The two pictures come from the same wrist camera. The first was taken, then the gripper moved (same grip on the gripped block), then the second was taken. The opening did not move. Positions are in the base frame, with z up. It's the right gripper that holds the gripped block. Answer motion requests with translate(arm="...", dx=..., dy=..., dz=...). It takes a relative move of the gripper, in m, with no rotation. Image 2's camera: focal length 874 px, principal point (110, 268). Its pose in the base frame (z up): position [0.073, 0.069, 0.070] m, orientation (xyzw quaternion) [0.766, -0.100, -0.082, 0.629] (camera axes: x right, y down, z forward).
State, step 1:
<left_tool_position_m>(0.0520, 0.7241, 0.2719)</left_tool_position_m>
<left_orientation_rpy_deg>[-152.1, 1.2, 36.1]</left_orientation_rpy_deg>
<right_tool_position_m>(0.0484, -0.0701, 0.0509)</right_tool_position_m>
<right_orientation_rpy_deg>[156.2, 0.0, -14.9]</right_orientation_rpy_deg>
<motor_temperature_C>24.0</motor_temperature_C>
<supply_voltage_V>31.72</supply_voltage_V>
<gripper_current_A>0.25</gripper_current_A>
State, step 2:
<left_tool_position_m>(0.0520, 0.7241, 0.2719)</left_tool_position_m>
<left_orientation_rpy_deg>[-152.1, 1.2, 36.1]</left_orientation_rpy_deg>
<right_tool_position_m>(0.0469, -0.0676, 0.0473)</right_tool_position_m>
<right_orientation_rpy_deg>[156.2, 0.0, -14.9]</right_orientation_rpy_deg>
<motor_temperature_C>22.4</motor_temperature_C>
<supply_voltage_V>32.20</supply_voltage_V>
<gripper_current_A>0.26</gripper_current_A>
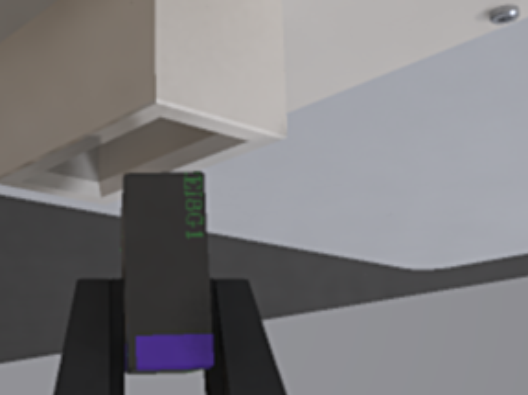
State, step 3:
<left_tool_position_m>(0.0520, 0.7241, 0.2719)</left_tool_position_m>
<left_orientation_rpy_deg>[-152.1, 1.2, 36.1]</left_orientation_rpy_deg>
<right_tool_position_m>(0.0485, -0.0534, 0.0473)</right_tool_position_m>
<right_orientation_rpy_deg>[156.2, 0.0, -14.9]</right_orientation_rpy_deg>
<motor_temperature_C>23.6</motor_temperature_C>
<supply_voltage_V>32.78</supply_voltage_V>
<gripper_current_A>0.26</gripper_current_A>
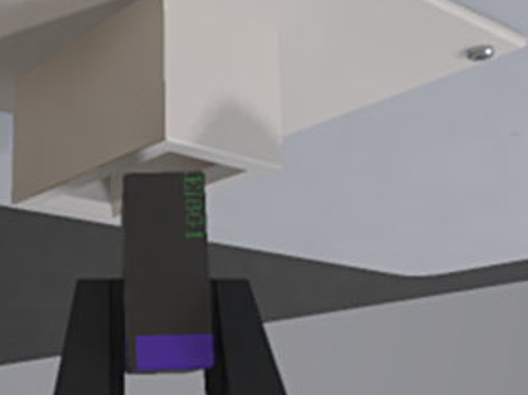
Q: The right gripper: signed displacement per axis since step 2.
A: (0.0016, 0.0142, 0.0000)
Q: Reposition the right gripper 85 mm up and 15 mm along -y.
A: translate(arm="right", dx=0.0000, dy=-0.0150, dz=0.0850)
